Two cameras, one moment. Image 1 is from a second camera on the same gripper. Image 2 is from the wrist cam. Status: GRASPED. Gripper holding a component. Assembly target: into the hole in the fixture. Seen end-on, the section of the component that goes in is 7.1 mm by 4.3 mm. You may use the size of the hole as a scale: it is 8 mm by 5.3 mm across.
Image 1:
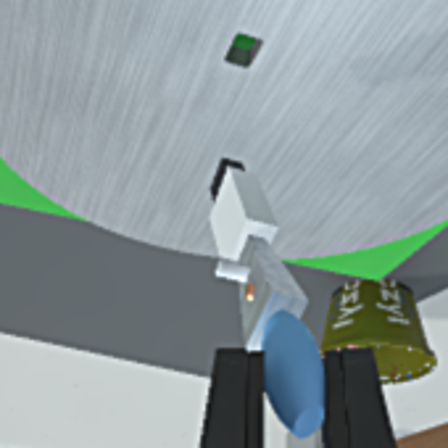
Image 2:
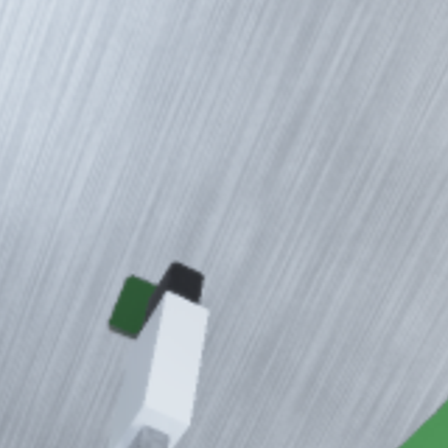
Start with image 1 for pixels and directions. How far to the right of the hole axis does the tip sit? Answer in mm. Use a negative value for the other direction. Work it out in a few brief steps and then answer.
Tip at (225, 176), hole at (243, 51)
Gap along the axis ≈ 22.7 mm
Pushed straight in, it lands at (230, 77)
Its miss has a component of 11.9 px to the left
Scale that way ≈ 5.25 px/mm
Offset = 11.9 / 5.25 = 2.3 mm
Final answer: -2.3
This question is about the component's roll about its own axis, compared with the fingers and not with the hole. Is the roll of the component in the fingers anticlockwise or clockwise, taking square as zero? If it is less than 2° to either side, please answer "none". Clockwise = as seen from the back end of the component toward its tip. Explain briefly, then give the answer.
Across its tip, its midline runs from (214, 173) to (236, 179)
Square in the fingers, that would run from (214, 177) to (237, 174)
So it's rolled about 22° clockwise
Final answer: clockwise
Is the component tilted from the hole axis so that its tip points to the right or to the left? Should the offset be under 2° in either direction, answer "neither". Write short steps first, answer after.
Tip at (225, 176)
50 mm back along its center line: (283, 345)
If it were straight, that would be at (213, 442)
The difference has a component of 60.8 px to the right
At about 6.81 px/mm, that's 60.8 / 6.81 = 8.9 mm
Its back end leans asin(8.9 / 50) = 10° that way, so its tip points to the left
Final answer: left
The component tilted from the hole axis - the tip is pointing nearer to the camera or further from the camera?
further
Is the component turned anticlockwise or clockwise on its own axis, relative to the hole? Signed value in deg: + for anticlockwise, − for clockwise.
-2
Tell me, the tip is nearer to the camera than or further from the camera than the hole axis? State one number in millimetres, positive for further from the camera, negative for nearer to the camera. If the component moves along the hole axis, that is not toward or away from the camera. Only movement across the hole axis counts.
+7.1
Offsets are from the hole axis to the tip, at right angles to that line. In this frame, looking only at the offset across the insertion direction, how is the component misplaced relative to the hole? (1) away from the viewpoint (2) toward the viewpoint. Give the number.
1
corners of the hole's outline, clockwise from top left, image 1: (237, 32), (264, 41), (249, 69), (223, 61)
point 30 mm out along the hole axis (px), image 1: (238, 189)
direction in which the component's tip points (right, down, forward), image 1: [-0.19, -0.62, 0.76]
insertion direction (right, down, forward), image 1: [0.02, -0.93, 0.37]
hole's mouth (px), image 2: (134, 308)
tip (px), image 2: (176, 287)
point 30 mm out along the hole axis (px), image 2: (157, 359)
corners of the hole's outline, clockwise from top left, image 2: (128, 274), (163, 288), (140, 342), (106, 328)
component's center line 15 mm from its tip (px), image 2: (159, 374)
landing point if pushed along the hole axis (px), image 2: (155, 257)
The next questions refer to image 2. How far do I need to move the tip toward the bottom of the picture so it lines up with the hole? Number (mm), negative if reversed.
+6.9
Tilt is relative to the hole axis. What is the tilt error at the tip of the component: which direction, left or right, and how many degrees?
Right, 12°
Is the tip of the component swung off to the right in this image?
Yes.
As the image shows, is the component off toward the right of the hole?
Yes
